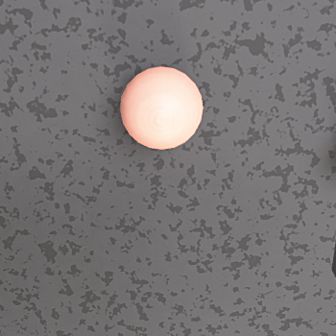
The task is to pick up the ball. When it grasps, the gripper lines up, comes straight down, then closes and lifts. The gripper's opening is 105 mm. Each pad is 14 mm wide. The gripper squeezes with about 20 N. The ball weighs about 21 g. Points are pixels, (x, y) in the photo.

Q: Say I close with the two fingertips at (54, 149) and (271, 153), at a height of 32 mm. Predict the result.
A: It slips out as the fingers close.
